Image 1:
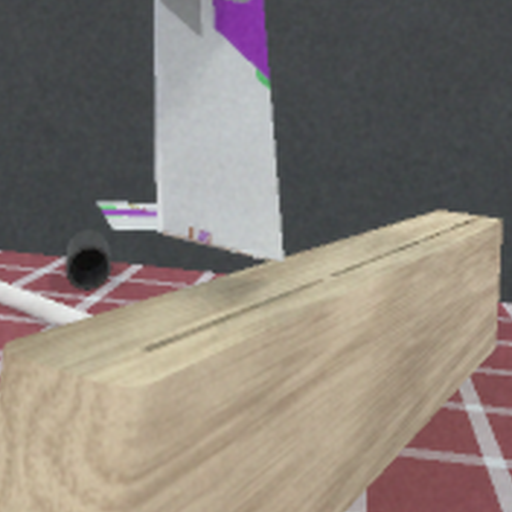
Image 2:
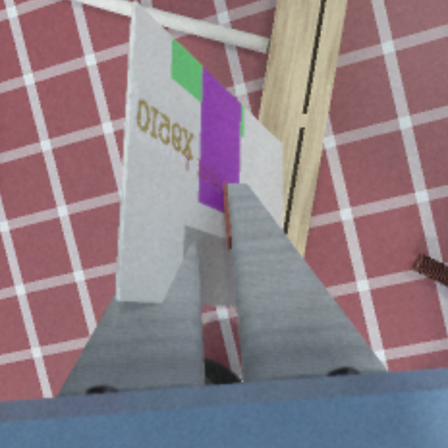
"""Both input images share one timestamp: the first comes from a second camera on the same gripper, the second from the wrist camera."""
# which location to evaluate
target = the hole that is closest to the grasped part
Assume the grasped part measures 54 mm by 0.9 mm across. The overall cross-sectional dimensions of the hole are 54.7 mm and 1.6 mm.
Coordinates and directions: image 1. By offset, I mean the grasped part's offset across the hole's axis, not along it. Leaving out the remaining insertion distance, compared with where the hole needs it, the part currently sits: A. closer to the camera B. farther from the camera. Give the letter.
A

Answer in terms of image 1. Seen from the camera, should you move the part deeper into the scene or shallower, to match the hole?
Deeper

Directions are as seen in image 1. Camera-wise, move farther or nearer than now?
Farther

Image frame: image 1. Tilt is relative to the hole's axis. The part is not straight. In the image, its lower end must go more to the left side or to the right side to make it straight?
left

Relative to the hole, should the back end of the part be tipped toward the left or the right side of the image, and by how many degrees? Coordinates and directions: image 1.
Toward the right side, 9 degrees

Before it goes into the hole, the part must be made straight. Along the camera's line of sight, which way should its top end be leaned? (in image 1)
Toward the camera

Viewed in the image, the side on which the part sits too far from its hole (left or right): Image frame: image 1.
Left
